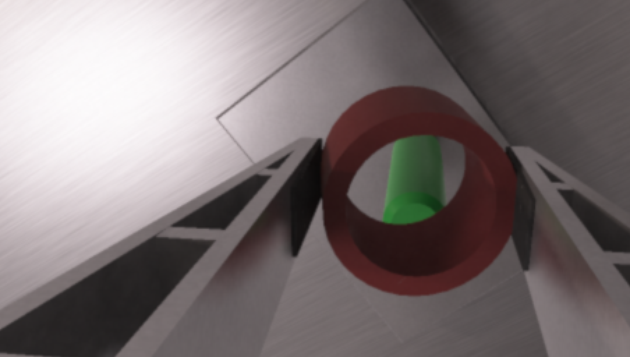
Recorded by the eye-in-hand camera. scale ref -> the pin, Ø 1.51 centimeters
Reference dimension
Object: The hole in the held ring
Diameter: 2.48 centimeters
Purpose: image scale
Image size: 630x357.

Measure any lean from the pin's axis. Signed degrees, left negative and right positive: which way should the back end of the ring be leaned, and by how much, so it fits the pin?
-10°

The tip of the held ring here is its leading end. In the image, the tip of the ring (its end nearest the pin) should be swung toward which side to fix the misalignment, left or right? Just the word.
right

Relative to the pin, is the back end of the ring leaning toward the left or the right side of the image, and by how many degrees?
Toward the right side, 10 degrees

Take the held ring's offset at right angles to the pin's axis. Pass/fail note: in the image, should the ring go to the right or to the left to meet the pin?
To the right

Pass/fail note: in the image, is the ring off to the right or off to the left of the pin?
Off to the left

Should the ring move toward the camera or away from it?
away

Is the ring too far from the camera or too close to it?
Too close to the camera, by 18.5 mm.
